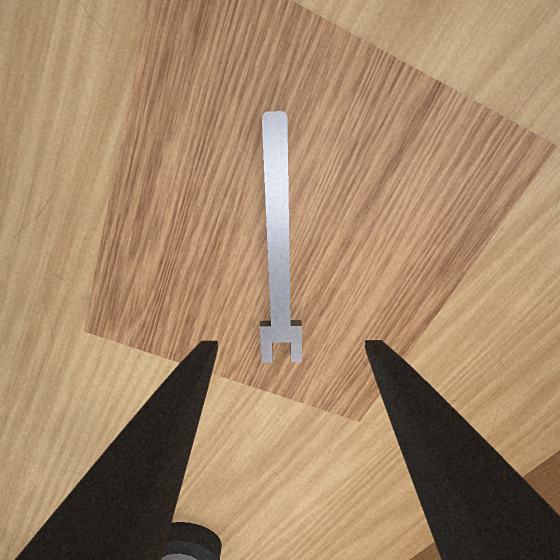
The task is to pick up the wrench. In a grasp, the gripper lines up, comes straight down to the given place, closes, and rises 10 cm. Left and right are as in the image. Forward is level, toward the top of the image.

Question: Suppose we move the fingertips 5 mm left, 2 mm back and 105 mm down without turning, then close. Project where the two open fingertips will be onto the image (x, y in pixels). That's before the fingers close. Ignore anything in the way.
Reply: (240, 261) and (320, 261)

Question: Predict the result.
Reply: It's held firmly, and lifts cleanly.

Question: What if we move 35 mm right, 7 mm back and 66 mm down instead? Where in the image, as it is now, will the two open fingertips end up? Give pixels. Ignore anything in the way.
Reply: (298, 290) and (393, 290)

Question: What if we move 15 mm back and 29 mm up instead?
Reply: (203, 434) and (381, 434)

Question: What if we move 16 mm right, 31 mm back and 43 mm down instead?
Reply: (264, 345) and (365, 345)

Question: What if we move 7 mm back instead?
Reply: (219, 358) and (362, 358)
